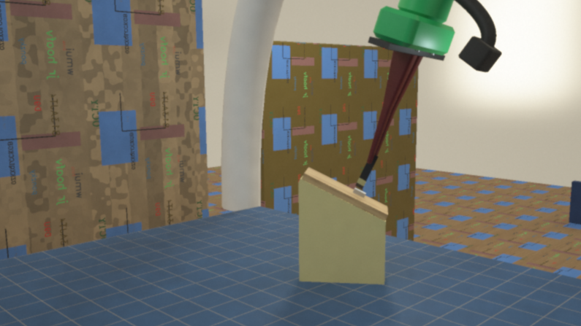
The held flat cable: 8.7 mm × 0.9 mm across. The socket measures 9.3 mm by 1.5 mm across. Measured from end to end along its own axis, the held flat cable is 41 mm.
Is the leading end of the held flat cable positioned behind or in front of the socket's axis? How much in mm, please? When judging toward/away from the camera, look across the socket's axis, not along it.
Unclear from this view: probably between 17.0 mm in front and 8.0 mm behind. A closer look or another angle would help.
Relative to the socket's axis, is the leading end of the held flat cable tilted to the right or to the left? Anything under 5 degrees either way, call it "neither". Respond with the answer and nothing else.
neither
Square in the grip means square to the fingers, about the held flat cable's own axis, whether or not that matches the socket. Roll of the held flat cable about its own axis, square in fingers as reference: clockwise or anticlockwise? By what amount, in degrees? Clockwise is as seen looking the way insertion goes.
Can't tell exactly from this view: somewhere between 24 degrees clockwise and 34 degrees anticlockwise. I'd look again from closer, or from another side.
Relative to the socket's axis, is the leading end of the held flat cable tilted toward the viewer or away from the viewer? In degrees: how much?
Hard to tell from this view: somewhere between 3 degrees away and 33 degrees away. I'd look again from closer, or from another side.
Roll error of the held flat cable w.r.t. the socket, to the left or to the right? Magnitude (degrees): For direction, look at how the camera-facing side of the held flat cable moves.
Unclear from this view: probably between 35 degrees left and 22 degrees right. A closer look or another angle would help.
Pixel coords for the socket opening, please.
(360, 190)
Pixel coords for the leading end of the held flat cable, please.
(358, 187)
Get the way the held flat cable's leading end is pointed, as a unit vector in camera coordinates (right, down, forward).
[-0.38, 0.85, 0.36]
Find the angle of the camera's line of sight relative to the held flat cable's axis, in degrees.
70 degrees
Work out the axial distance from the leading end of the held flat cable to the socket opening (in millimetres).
3.1 mm
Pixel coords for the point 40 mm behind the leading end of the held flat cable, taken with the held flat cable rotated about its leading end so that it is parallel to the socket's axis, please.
(375, 154)
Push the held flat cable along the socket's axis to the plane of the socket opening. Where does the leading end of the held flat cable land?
(357, 189)
